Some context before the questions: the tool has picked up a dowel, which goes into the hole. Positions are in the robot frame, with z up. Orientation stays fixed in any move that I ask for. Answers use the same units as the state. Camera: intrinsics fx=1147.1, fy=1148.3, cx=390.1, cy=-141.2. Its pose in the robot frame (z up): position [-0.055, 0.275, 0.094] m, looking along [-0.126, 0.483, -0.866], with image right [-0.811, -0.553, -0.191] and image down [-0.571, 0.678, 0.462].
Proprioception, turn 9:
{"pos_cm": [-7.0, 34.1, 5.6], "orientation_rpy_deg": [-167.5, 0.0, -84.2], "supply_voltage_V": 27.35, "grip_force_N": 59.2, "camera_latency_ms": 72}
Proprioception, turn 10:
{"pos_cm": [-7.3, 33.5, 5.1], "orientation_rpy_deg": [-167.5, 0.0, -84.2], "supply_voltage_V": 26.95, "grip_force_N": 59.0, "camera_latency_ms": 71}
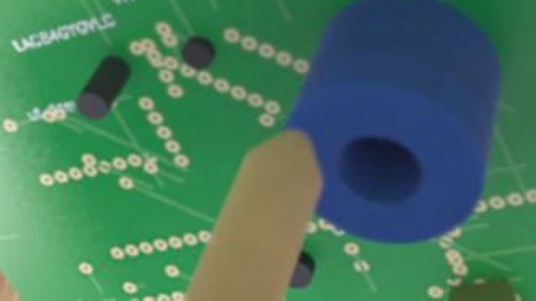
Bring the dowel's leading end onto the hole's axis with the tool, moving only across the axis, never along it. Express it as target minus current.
[-0.7, 0.0, 0.0]
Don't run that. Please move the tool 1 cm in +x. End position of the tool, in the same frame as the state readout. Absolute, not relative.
[-6.3, 33.5, 5.1]
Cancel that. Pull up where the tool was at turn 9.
[-7.0, 34.1, 5.6]
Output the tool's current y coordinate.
33.5
